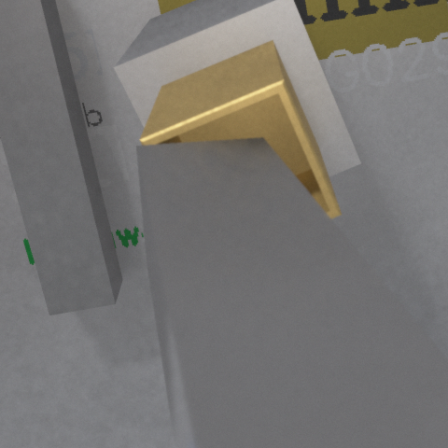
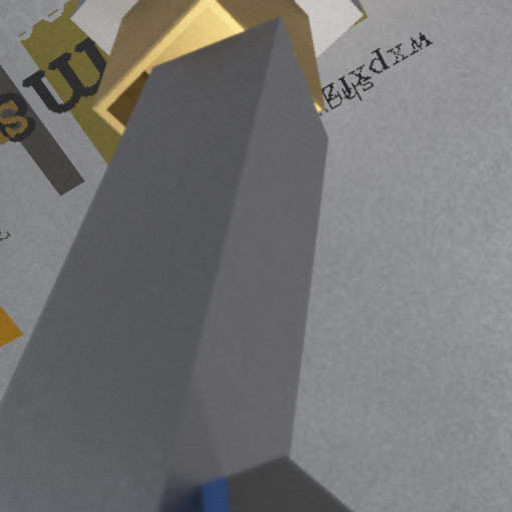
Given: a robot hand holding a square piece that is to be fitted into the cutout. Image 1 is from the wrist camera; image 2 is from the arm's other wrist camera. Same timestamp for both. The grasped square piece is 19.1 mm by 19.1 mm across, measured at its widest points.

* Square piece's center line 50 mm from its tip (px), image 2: (182, 313)
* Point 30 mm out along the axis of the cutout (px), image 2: (199, 197)
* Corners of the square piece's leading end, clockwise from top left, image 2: (152, 66), (280, 16), (328, 139), (206, 179)
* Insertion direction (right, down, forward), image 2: [0.11, -0.58, 0.81]
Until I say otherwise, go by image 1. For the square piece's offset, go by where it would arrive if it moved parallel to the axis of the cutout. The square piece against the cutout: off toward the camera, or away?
away
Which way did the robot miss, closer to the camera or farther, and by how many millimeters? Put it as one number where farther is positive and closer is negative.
+2 mm
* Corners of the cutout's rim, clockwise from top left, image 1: (152, 145), (278, 93), (330, 210), (210, 261)
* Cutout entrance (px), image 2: (206, 109)
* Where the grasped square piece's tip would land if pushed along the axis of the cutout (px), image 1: (206, 188)
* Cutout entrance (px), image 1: (243, 179)
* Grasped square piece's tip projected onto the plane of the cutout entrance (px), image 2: (241, 85)
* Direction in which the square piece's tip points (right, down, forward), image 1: [-0.29, -0.29, 0.91]
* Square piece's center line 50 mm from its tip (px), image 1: (256, 325)
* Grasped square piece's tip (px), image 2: (241, 103)
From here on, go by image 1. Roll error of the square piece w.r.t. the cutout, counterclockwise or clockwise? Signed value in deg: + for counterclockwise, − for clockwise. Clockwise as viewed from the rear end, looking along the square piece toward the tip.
-21
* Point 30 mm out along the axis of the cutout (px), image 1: (245, 241)
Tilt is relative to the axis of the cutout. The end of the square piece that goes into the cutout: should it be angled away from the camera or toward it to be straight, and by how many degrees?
Toward the camera, 2°
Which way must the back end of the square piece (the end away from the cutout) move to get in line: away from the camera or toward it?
Away from the camera
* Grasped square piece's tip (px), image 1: (204, 201)
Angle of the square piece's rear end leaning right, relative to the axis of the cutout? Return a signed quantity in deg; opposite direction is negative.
8
